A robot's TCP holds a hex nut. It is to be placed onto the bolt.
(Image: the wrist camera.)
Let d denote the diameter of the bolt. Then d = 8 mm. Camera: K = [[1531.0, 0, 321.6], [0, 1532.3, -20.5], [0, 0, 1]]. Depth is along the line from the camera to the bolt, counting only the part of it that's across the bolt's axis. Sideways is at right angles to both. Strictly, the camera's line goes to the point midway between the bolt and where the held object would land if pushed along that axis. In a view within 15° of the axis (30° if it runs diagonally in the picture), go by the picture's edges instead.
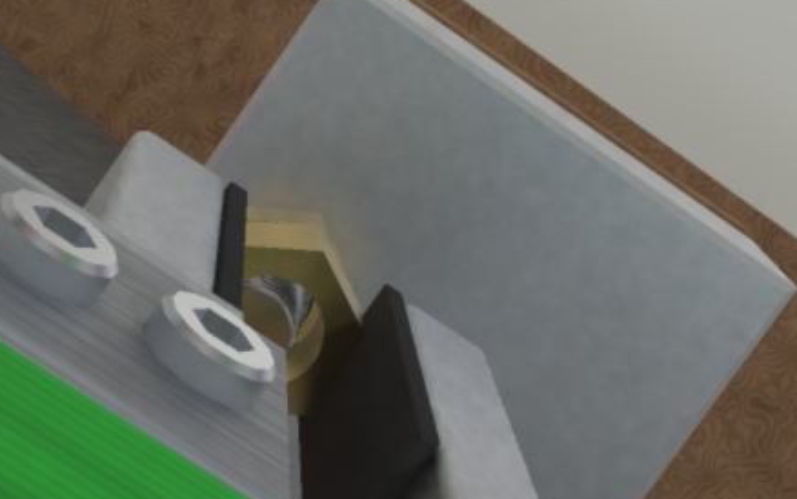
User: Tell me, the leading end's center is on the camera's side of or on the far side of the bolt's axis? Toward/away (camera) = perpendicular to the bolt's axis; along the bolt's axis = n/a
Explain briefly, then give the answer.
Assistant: Leading end at (267, 300), bolt at (247, 332)
Gap along the axis ≈ 4.7 mm
Pushed straight on, it lands at (274, 286)
Its miss has a component of 53.4 px towards the camera
Scale that way ≈ 11.99 px/mm
Offset = 53.4 / 11.99 = 4.5 mm
Answer: camera's side
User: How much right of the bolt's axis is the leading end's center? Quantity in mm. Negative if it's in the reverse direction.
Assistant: +0.3
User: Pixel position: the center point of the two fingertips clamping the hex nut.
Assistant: (272, 300)
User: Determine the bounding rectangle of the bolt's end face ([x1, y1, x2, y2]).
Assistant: [201, 286, 293, 378]
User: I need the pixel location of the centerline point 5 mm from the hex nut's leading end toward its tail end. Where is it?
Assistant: (267, 322)
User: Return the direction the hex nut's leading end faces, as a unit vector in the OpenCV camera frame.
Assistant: [-0.03, -0.13, 0.99]
